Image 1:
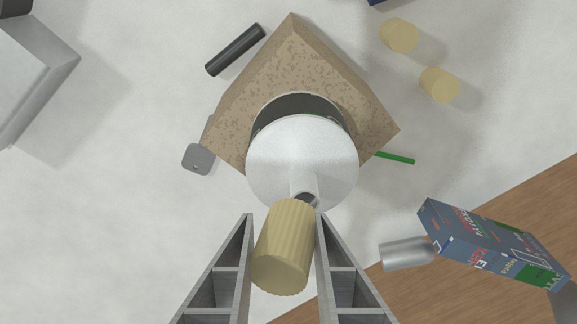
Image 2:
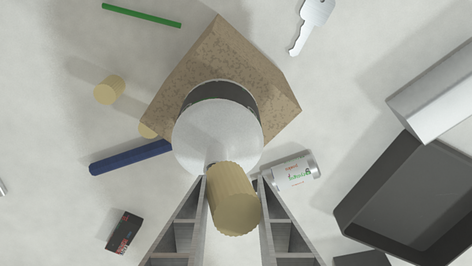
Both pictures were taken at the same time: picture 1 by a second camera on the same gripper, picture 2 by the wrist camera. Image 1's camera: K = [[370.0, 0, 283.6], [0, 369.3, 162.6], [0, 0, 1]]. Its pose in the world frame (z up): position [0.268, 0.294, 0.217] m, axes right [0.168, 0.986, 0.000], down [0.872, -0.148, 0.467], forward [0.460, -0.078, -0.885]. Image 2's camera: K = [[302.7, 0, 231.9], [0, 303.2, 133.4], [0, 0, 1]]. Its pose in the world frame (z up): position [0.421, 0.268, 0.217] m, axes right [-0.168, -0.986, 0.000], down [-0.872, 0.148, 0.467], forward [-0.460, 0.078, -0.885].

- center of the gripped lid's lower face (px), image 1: [293, 218]
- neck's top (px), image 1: [305, 202]
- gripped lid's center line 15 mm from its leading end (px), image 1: [284, 250]
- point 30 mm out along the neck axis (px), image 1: [310, 259]
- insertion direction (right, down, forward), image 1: [0.00, -0.47, 0.88]
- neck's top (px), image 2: [215, 171]
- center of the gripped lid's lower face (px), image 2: [224, 179]
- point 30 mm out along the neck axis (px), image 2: [211, 218]
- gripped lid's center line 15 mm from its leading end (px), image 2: [232, 199]
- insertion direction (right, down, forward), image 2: [0.00, -0.47, 0.88]
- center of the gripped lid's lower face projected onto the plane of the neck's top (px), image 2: [224, 169]
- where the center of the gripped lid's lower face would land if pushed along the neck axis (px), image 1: [293, 205]
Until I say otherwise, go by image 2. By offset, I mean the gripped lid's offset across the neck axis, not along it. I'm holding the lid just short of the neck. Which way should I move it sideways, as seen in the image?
Left.
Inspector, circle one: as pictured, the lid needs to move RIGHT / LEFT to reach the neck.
Left
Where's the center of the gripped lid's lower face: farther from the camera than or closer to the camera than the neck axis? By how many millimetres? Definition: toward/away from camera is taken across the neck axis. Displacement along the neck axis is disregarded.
1 mm closer
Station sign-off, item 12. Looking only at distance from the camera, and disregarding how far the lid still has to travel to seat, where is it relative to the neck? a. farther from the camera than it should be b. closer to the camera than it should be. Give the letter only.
b
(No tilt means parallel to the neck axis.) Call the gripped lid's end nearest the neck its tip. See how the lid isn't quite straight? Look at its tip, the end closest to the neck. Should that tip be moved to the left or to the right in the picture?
Right
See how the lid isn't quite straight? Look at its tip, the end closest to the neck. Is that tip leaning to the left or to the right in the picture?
Left
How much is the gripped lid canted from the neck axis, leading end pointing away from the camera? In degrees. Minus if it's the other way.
7.4
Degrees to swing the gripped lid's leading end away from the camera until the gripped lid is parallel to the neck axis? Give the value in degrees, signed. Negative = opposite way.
-7.4
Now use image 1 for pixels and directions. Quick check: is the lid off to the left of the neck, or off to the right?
It's off to the left.
